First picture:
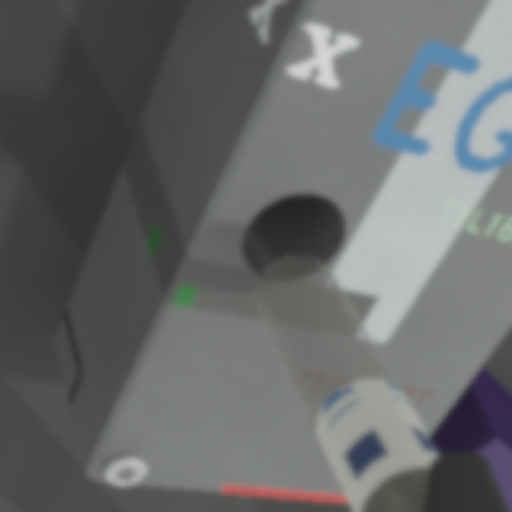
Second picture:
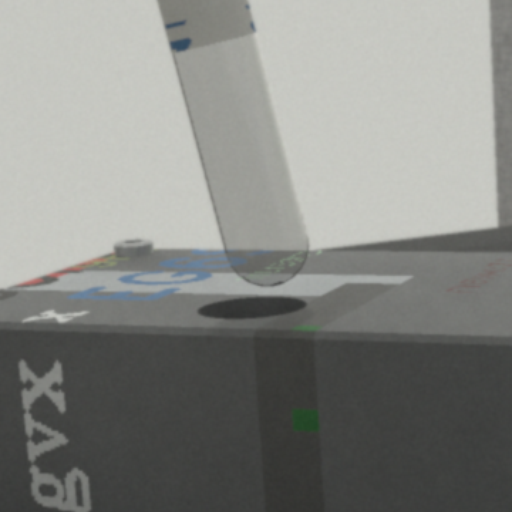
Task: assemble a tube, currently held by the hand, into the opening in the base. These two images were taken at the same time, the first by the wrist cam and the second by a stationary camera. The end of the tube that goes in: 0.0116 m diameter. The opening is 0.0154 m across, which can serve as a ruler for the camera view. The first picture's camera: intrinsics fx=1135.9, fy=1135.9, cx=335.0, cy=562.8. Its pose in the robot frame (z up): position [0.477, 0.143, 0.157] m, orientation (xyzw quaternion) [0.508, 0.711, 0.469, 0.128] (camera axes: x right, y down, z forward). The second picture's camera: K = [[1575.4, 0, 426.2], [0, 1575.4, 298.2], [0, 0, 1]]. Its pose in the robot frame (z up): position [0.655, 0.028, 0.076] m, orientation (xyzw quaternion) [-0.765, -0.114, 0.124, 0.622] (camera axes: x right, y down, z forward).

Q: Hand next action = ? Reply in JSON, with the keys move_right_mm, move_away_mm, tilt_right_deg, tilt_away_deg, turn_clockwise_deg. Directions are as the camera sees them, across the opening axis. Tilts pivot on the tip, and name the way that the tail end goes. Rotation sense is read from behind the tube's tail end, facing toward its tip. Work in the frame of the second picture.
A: {"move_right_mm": -3.7, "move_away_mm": 1.9, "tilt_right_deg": 11, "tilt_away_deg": 0, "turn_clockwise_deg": 0}
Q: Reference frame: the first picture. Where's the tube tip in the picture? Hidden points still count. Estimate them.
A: [287, 277]
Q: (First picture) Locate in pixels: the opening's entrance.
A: [294, 238]
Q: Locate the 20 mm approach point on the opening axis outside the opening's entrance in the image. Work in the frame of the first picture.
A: [335, 335]
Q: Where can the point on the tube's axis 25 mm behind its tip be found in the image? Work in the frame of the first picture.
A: [340, 376]
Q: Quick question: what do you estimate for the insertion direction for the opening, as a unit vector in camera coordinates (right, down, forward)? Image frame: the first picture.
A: [-0.29, -0.80, 0.53]
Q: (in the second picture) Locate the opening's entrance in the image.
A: [252, 307]
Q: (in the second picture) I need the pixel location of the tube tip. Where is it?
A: [277, 284]
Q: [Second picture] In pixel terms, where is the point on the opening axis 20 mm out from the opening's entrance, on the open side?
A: [242, 165]
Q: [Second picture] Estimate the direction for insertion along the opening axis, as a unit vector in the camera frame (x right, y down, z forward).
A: [0.05, 0.98, 0.20]
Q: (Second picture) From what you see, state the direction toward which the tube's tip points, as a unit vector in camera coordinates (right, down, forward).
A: [0.23, 0.95, 0.21]
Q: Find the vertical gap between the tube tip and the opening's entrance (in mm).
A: 3
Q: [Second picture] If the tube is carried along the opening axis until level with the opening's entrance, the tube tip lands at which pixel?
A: [278, 308]
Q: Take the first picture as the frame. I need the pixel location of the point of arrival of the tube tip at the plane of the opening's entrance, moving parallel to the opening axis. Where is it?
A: [281, 261]
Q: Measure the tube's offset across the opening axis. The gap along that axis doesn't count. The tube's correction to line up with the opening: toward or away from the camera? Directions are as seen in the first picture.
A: Toward
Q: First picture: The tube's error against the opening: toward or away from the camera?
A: Away
